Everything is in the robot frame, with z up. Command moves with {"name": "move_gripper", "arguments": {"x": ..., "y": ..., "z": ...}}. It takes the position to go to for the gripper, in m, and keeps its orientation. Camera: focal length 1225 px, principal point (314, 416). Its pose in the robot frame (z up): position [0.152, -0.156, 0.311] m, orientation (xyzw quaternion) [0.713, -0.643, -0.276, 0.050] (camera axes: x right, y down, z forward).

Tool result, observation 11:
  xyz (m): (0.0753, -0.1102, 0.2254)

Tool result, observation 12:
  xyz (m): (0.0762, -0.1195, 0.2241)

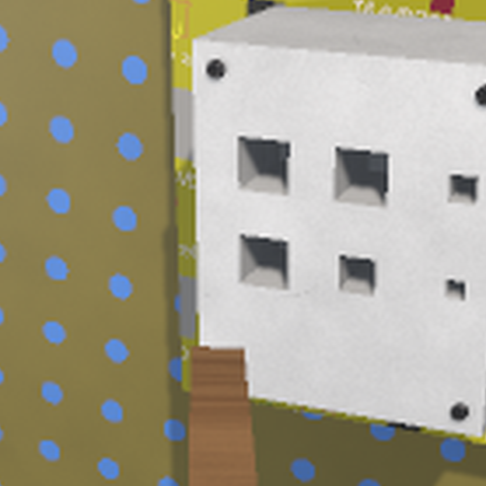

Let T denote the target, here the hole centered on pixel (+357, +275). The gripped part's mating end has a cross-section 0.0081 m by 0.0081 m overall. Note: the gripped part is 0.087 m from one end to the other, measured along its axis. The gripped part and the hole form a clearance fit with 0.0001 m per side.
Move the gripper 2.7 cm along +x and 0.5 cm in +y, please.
{"name": "move_gripper", "arguments": {"x": 0.1032, "y": -0.1145, "z": 0.2241}}
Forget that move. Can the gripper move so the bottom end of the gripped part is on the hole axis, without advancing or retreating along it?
{"name": "move_gripper", "arguments": {"x": 0.0621, "y": -0.1162, "z": 0.2241}}
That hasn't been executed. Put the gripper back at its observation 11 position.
{"name": "move_gripper", "arguments": {"x": 0.0753, "y": -0.1102, "z": 0.2254}}
